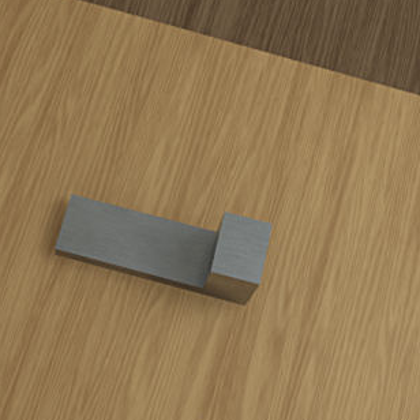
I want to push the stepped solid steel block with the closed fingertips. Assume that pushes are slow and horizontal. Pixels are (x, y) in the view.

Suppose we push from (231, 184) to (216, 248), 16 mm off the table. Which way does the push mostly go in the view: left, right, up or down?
down

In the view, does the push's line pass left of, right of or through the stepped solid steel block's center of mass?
Right of it

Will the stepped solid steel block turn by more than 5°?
Yes.
